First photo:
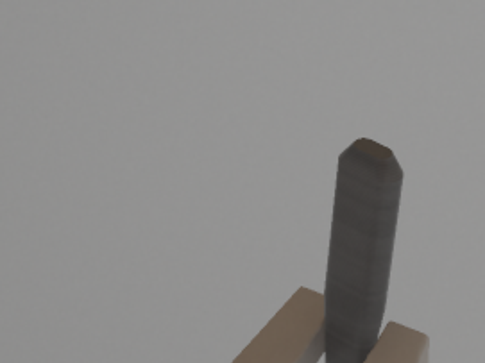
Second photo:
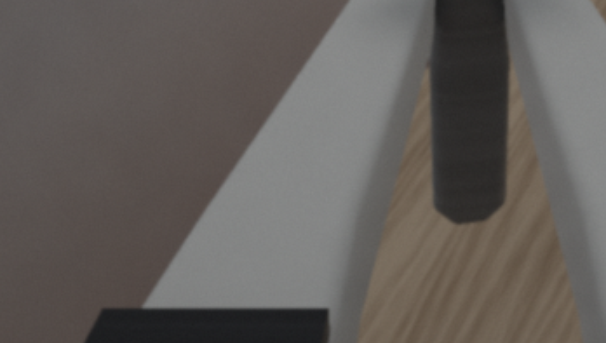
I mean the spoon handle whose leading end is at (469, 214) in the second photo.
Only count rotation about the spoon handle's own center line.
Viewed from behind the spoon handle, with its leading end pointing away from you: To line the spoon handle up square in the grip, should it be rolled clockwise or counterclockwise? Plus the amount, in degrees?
10 deg clockwise

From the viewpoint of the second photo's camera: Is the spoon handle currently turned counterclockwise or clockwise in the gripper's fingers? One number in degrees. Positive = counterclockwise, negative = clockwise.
10
